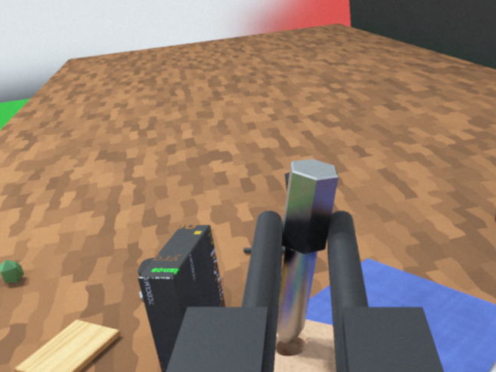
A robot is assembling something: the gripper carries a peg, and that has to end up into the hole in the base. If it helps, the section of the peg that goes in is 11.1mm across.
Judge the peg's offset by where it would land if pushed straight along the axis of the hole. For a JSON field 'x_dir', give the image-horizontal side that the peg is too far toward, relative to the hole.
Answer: left

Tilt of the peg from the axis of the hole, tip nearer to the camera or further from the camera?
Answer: Further

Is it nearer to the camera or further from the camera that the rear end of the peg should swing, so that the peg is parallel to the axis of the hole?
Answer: Further

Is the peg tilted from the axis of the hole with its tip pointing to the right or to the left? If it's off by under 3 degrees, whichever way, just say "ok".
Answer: Left
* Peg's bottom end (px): [287, 337]
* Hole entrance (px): [290, 343]
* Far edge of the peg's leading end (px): [286, 332]
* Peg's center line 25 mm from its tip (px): [296, 280]
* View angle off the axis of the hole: 51 degrees
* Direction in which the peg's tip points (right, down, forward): [-0.14, 0.90, 0.41]
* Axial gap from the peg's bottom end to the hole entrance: 0.0029 m
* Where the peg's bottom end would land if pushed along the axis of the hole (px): [287, 344]
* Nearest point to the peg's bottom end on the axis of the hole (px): [289, 337]
